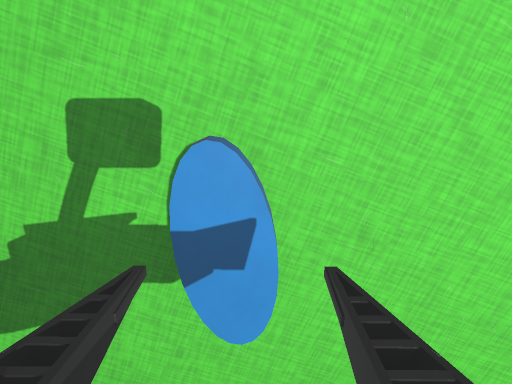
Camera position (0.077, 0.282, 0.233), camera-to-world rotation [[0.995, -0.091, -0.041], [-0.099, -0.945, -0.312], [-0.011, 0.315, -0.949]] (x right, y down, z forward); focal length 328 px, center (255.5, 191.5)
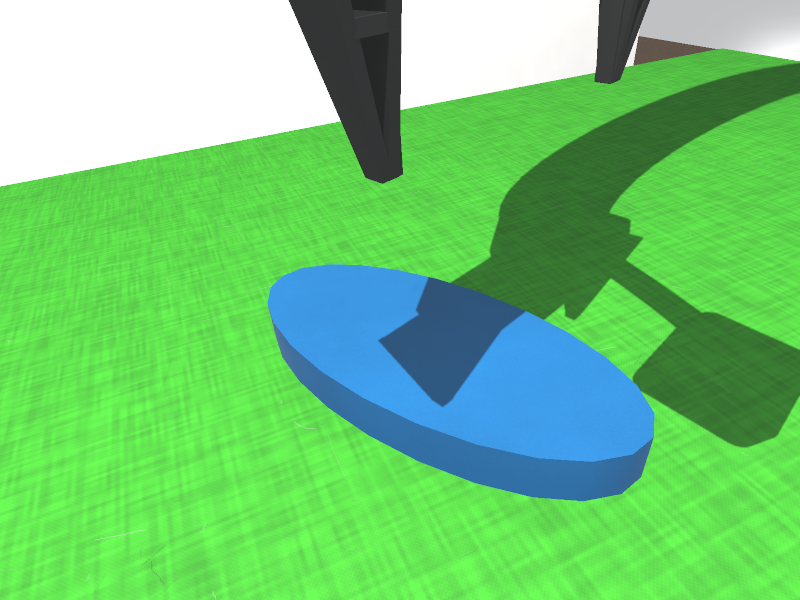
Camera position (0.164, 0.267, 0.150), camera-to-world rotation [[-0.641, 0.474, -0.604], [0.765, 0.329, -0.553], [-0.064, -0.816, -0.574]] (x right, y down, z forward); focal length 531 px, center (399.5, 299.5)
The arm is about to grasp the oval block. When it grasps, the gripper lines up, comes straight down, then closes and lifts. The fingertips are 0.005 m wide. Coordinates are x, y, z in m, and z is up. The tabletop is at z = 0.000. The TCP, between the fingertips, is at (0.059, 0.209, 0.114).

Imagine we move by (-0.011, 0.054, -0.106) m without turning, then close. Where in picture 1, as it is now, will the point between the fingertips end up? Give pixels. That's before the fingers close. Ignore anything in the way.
(219, 117)

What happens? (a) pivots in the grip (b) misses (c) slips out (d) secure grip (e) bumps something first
b
